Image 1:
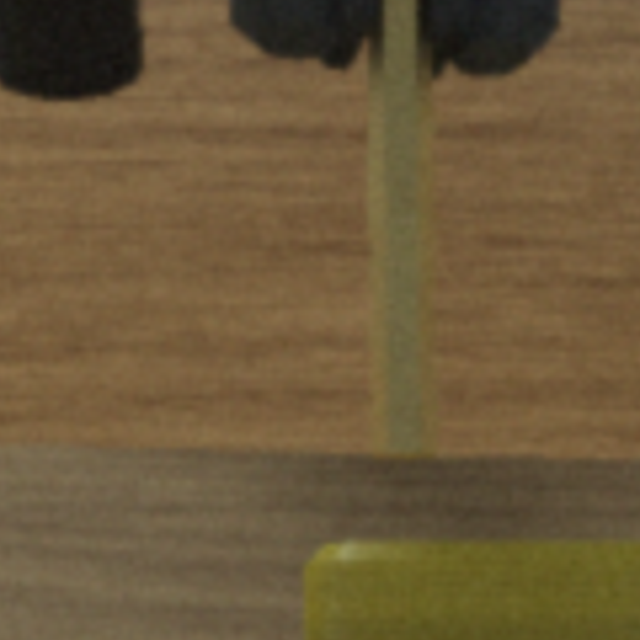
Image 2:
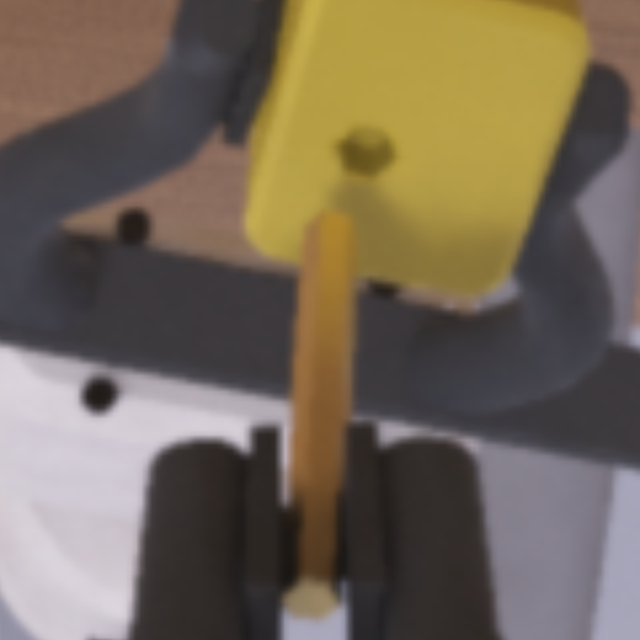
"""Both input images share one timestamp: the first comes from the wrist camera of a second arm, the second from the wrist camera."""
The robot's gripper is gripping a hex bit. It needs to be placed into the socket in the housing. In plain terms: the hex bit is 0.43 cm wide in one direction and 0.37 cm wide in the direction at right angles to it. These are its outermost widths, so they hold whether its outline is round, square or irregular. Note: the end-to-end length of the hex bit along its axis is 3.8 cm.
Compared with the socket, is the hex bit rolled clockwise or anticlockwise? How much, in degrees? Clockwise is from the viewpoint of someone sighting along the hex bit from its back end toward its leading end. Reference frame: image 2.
Can't tell exactly from this view: somewhere between 21 deg clockwise and 7 deg anticlockwise. A closer look or another angle would help.
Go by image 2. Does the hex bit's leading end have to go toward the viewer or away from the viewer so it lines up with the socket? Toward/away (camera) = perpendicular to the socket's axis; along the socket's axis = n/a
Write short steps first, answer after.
Image 2: leading end at (330,229), socket at (366,155)
Image 1: leading end at (403,457), socket at (436,557)
Let g be the gap along the axis, d the offset away from image 2's camera, and s the offset to the right in image 2
s ≈ -2.9 mm
In image 2 it looks 5.7 mm out along the axis: 0.53 g + 0.85 d + 0.01 s = 5.7
In image 1 it looks 6.5 mm out along the axis: 1.0 g + 0.08 d - 0.02 s = 6.5
Solving: g = 6.2 mm, d = 2.9 mm
Answer: toward
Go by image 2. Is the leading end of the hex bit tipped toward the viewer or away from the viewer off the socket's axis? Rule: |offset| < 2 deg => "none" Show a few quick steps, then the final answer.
Leading end at (330,229)
30 mm back along its center line: (315,513)
If it were straight, that would be at (328,482)
The difference has a component of 31.8 px away from the viewer
At about 11.46 px/mm, that's 31.8 / 11.46 = 2.8 mm
Its back end leans asin(2.8 / 30) = 5° that way, so its leading end points toward the viewer
Answer: toward
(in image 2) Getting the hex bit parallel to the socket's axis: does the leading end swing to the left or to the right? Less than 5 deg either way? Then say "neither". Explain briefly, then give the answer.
Leading end at (330,229)
30 mm back along its center line: (315,513)
If it were straight, that would be at (328,482)
The difference has a component of 13.7 px to the left
At about 15.07 px/mm, that's 13.7 / 15.07 = 0.9 mm
Its back end leans asin(0.9 / 30) = 2° that way, so its leading end points to the right
Answer: neither
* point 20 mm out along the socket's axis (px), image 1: (436,266)
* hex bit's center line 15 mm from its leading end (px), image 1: (401,232)
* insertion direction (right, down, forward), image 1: [0.01, 0.98, -0.18]
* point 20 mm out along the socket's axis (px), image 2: (369,301)
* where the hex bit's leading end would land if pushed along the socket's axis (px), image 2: (331,186)
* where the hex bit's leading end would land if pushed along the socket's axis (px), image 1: (403,552)
